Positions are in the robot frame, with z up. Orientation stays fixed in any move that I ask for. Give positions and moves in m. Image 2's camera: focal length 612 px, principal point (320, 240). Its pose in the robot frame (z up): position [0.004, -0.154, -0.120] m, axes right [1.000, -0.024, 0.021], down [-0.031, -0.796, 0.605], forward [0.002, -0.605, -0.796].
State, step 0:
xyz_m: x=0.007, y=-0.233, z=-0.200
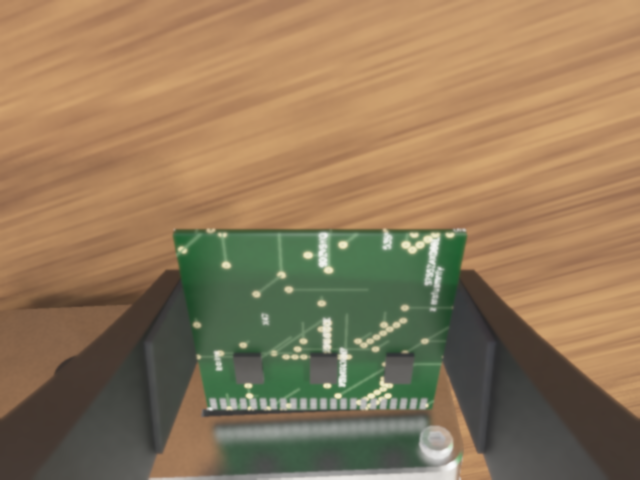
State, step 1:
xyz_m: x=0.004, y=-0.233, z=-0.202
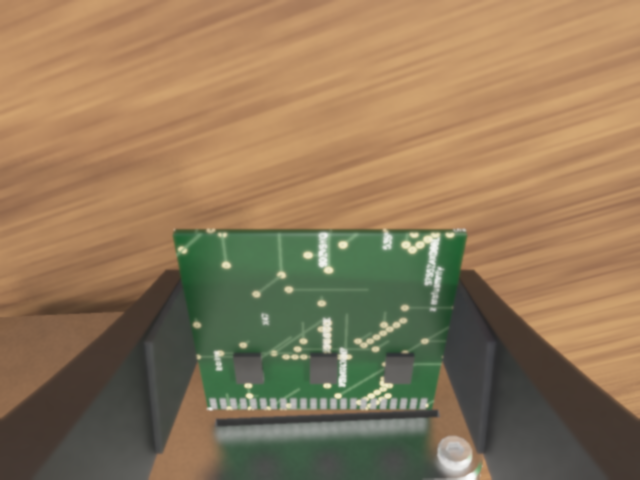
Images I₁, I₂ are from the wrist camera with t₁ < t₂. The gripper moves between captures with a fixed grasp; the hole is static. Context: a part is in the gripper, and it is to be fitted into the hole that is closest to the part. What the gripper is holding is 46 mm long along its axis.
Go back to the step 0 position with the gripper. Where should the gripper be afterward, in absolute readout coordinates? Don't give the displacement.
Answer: x=0.007, y=-0.233, z=-0.200
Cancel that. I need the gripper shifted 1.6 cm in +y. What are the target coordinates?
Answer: x=0.004, y=-0.217, z=-0.202
